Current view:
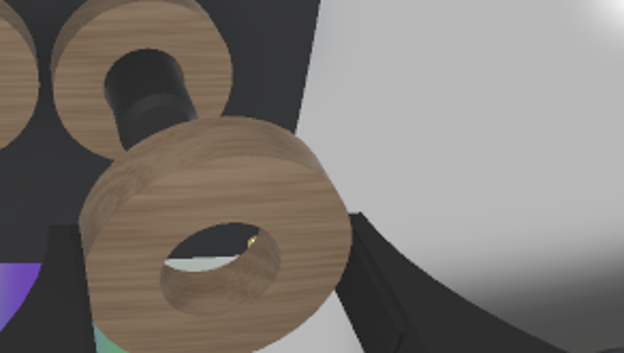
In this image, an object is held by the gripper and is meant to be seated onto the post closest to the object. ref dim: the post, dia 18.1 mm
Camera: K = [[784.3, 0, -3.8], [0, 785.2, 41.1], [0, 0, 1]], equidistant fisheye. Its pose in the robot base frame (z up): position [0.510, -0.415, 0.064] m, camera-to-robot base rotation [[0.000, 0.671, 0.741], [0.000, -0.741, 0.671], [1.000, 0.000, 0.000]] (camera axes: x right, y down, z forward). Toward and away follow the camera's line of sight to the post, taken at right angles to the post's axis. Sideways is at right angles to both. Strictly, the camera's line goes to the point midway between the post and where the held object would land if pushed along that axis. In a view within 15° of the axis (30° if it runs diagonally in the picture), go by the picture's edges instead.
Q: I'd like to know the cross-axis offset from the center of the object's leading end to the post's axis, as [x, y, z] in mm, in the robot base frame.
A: [6.3, -2.6, 0.3]
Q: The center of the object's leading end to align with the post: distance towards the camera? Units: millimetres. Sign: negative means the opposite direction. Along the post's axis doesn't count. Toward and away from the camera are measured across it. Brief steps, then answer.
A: Leading end at (205, 227), post at (161, 134)
Gap along the axis ≈ 41.2 mm
Pushed straight on, it lands at (162, 107)
Its miss has a component of 24.9 px closer to the camera
Scale that way ≈ 3.88 px/mm
Offset = 24.9 / 3.88 = 6.4 mm
So: -6.4
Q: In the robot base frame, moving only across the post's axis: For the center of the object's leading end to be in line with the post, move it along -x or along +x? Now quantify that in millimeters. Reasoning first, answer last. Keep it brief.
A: Move right ≈ -2.3 mm, along [-0.35, 0.15, 0.92]
Move farther from the camera ≈ 6.4 mm, along [0.85, -0.36, 0.38]
x: -2.3 × -0.35 + 6.4 × 0.85 = 6.2 mm
So: +x, 6.2 mm
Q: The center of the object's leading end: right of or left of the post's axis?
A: Right
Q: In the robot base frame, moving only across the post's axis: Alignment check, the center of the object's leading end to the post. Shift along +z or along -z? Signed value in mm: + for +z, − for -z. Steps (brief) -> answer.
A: Move right ≈ -2.3 mm, along [-0.35, 0.15, 0.92]
Move farther from the camera ≈ 6.4 mm, along [0.85, -0.36, 0.38]
z: -2.3 × 0.92 + 6.4 × 0.38 = 0.3 mm
So: 0.3
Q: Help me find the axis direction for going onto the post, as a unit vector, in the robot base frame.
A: [0.39, 0.92, 0.00]
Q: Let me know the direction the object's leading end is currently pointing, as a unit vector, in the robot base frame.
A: [0.39, 0.92, 0.00]
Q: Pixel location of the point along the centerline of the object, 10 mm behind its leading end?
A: (219, 266)
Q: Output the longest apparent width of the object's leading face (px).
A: 259 px
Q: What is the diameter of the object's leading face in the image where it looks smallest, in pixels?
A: 193 px
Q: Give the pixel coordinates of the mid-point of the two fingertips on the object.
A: (207, 244)
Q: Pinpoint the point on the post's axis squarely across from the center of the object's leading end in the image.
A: (201, 257)
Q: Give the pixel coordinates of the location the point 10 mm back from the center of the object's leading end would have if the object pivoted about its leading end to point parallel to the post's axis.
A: (219, 266)
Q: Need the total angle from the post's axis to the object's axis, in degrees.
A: 0°
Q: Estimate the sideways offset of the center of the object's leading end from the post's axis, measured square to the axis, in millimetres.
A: 6.8 mm
